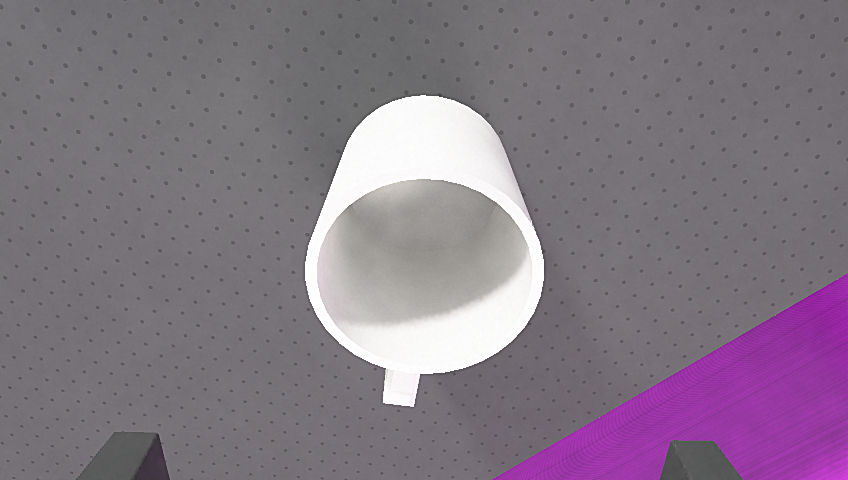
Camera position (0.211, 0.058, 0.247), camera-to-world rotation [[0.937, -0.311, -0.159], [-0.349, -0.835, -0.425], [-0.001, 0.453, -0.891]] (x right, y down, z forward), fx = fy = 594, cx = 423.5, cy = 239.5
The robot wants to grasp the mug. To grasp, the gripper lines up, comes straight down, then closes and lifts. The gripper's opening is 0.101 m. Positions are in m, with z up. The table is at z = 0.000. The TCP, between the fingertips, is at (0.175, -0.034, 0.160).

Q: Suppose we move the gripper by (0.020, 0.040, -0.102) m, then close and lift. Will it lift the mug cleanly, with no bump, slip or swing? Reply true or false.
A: false

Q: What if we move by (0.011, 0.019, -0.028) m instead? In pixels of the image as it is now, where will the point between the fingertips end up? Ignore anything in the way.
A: (431, 310)

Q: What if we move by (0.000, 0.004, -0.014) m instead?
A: (408, 410)

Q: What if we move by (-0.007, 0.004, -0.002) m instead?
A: (377, 463)

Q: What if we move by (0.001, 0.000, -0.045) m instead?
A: (421, 340)
